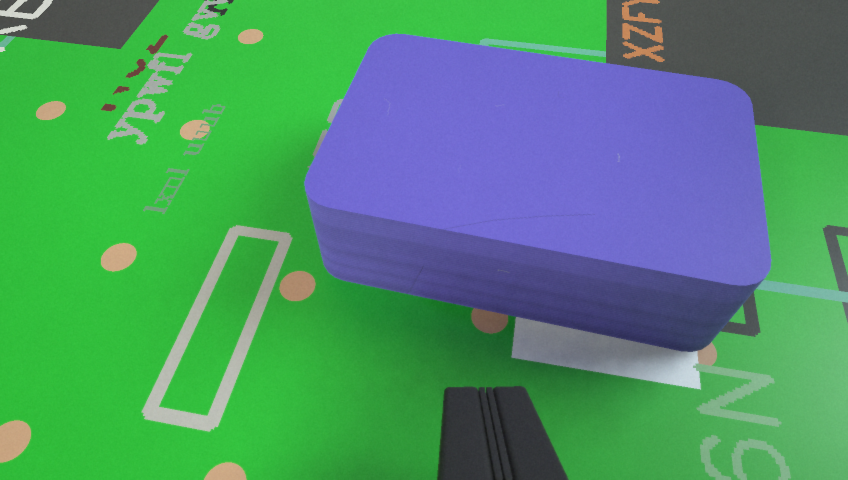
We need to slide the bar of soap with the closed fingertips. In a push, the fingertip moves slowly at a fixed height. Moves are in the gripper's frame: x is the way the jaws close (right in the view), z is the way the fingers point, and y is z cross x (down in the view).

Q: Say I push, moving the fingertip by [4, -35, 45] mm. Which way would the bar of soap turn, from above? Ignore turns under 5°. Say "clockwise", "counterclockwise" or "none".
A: clockwise

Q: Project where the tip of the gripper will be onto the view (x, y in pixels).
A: [485, 182]

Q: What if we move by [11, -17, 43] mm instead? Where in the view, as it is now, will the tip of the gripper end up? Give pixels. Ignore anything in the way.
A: [515, 258]

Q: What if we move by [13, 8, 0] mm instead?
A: [560, 475]
